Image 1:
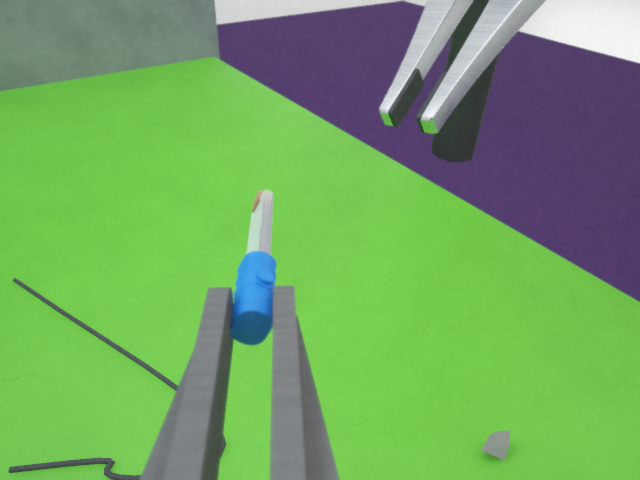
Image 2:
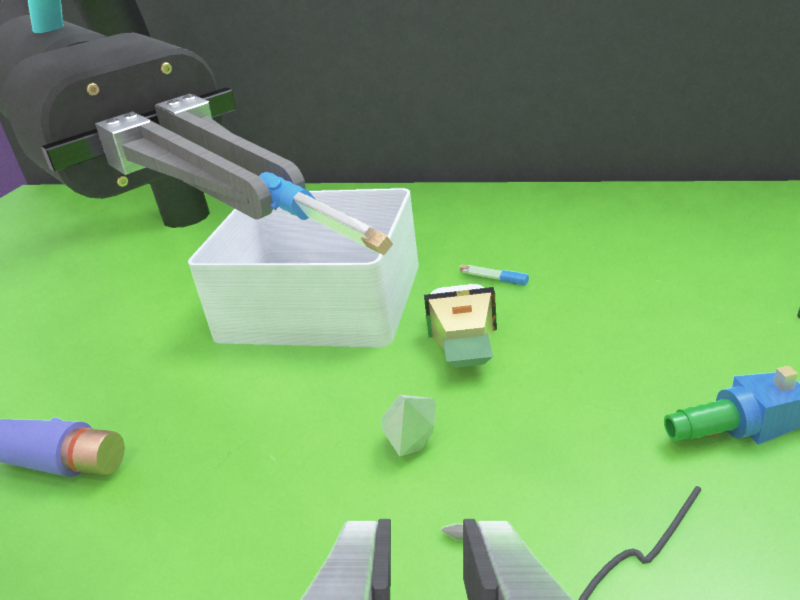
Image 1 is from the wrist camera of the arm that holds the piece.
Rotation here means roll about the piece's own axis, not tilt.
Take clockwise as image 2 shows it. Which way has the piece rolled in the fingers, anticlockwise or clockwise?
anticlockwise

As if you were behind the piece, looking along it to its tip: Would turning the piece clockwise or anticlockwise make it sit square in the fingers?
anticlockwise

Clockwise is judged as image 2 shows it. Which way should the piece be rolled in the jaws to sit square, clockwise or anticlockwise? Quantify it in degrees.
clockwise, 28 degrees

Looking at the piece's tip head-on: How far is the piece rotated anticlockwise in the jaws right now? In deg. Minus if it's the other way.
28
